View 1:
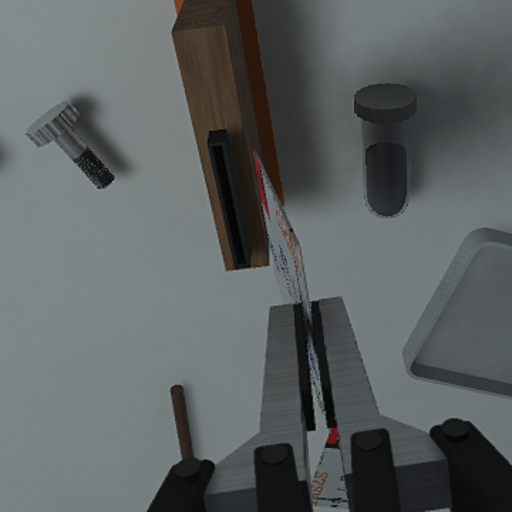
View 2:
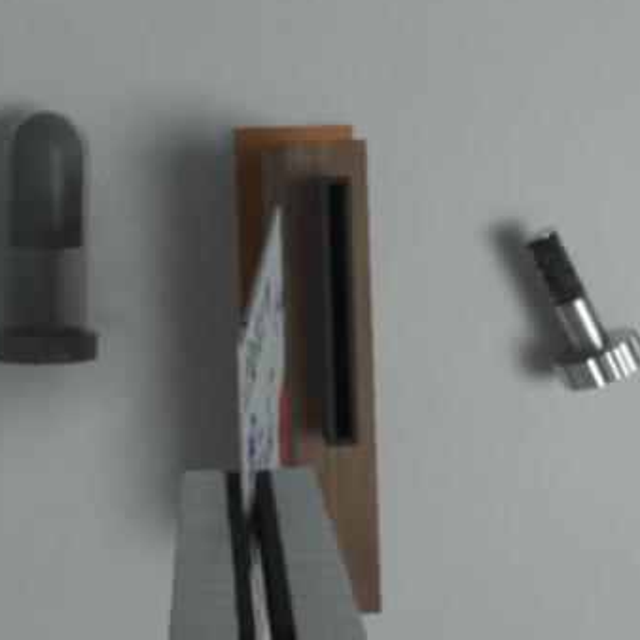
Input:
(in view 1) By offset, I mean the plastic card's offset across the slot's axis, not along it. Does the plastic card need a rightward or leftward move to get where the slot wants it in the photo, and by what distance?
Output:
Leftward, 13.8 mm
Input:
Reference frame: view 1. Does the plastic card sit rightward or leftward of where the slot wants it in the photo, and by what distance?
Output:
Rightward, 13.8 mm
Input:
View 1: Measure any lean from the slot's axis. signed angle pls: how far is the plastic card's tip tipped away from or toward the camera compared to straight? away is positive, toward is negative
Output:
+14.1°
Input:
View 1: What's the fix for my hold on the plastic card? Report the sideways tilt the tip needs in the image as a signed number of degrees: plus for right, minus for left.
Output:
7.5°
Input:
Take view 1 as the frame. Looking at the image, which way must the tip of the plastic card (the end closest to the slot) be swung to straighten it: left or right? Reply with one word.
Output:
right
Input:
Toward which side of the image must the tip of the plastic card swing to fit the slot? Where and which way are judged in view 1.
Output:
Right
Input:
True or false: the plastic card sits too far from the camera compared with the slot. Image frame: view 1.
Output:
False
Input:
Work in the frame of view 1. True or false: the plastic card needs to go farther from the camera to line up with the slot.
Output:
True
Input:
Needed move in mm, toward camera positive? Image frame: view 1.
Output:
-5.6 mm
